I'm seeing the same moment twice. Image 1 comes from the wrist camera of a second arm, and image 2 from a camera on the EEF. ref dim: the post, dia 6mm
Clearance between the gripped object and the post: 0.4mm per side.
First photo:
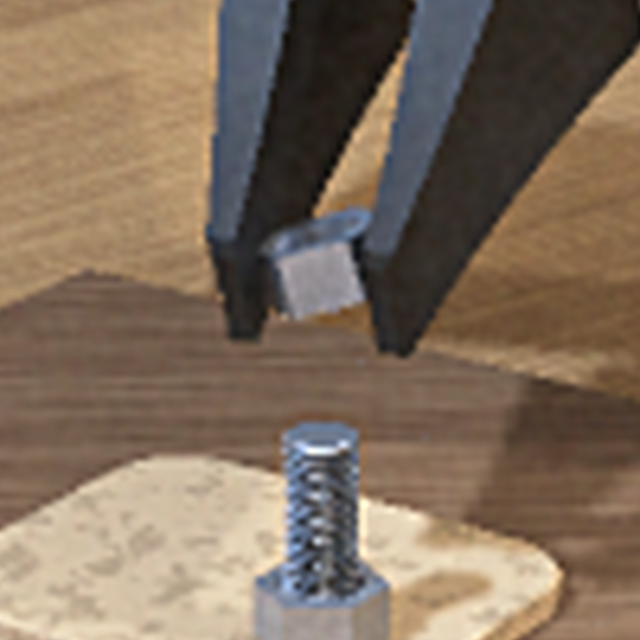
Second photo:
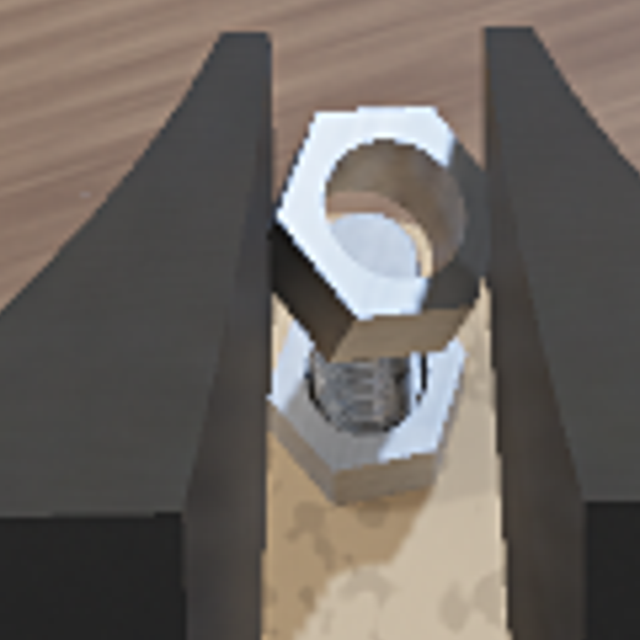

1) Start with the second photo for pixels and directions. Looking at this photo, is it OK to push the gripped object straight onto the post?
Not yet. Tilt the gripped object's tail end 16.7 degrees left, pivoting on its bottom. Move the gripped object 5 mm to the far side. Then slide it straight on.
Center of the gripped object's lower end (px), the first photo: [335, 294]
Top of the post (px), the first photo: [321, 434]
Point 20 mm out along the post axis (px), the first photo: [321, 189]
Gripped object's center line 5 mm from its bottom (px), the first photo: [317, 234]
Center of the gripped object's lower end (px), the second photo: [364, 258]
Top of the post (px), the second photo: [363, 264]
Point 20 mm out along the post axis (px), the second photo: [357, 57]
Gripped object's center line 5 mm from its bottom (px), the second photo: [394, 208]
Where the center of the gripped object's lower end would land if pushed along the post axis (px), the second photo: [366, 353]
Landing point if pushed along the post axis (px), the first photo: [335, 413]
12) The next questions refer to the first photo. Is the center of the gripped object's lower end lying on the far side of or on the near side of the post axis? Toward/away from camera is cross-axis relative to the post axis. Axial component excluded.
Far side
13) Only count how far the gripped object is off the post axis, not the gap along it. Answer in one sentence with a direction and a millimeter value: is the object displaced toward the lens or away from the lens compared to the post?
It is displaced 4 mm away from the lens.
